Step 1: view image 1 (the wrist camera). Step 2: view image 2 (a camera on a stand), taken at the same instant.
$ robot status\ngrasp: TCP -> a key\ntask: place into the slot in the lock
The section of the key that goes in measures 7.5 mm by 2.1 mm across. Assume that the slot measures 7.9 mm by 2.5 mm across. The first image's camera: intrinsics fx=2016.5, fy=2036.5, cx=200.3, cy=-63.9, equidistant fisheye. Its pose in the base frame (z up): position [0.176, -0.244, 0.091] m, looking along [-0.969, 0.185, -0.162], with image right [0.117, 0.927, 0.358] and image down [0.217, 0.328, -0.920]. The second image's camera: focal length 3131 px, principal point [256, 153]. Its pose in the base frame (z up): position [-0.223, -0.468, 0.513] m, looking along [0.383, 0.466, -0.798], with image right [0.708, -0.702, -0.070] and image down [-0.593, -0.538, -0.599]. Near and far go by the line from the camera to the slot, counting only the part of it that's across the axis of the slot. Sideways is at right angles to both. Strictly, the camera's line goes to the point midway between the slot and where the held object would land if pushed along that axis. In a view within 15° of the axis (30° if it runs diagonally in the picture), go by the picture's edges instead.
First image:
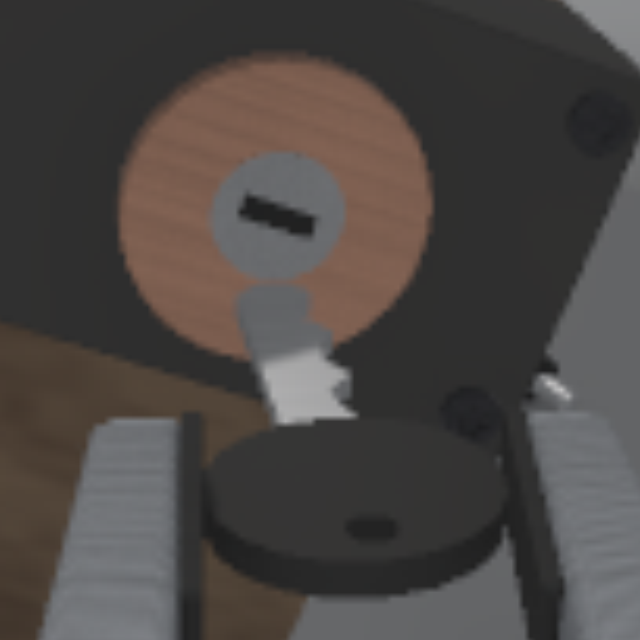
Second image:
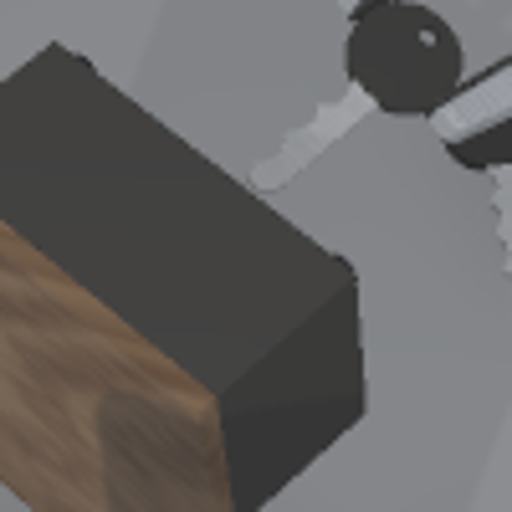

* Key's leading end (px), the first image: [270, 291]
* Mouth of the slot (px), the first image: [277, 216]
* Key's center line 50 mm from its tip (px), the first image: [375, 556]
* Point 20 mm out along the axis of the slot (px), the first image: [311, 294]
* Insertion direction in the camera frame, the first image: [-0.12, -0.22, 0.97]
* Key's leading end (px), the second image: [253, 185]
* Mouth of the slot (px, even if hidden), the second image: [207, 205]
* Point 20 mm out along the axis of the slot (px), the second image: [281, 142]
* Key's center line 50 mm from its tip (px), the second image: [432, 33]
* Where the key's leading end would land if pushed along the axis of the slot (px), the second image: [212, 220]
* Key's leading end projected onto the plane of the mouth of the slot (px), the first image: [254, 249]

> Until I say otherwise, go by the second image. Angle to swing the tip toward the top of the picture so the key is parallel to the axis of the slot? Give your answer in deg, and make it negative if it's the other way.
0

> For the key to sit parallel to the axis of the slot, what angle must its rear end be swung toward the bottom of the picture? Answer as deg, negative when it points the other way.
0

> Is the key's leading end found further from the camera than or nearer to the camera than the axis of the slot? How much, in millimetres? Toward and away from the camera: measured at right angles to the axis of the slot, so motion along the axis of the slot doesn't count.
Further, 3.0 mm

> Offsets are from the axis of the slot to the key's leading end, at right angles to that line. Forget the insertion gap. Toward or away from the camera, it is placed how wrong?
Too far away from the camera

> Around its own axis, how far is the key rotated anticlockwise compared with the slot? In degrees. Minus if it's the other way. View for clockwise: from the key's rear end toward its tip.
22

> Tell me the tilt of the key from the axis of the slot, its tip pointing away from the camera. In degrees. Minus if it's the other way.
0

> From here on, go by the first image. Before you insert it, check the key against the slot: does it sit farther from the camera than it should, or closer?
Farther
